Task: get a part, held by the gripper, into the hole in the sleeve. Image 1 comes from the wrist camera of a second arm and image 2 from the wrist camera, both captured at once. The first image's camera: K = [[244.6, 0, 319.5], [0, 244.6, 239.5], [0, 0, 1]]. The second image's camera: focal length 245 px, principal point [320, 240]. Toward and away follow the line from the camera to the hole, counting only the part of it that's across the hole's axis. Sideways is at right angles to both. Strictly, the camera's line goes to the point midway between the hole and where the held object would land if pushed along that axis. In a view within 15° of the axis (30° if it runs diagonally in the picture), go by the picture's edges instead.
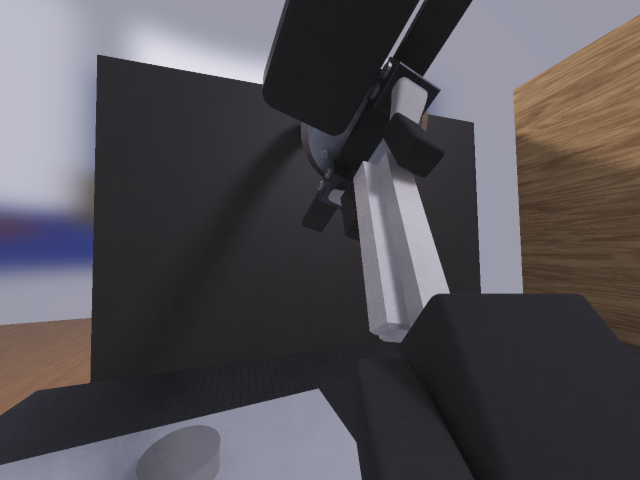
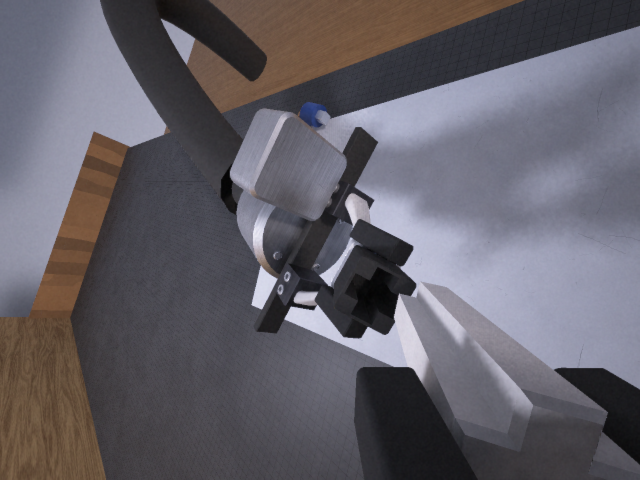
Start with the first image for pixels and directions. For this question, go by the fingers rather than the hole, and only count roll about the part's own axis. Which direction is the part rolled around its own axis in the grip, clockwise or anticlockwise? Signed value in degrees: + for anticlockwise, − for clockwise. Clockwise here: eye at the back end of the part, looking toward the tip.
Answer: -9
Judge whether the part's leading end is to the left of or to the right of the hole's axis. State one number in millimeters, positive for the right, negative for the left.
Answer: -11
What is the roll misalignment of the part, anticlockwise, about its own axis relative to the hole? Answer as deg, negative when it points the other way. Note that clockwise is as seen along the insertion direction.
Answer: 17
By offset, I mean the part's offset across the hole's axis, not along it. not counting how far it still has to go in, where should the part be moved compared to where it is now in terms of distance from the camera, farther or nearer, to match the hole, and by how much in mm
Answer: nearer, 12 mm
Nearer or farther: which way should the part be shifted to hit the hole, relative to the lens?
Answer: Nearer
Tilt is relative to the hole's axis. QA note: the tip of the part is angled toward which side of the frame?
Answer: Left
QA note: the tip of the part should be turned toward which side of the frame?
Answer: Right
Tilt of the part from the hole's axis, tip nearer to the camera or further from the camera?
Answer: further
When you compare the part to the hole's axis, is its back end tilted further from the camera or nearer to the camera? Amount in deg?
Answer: 8° nearer
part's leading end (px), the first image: [415, 334]
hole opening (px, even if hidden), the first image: [473, 324]
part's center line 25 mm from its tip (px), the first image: [397, 247]
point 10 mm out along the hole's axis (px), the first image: [453, 277]
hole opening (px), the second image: [374, 296]
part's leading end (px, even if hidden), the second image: [426, 311]
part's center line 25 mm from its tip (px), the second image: [450, 347]
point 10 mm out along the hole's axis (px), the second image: [379, 307]
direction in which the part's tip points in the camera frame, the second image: [0.20, -0.05, 0.98]
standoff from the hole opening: 5 mm
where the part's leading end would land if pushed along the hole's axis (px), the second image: [421, 306]
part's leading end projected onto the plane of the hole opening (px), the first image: [420, 354]
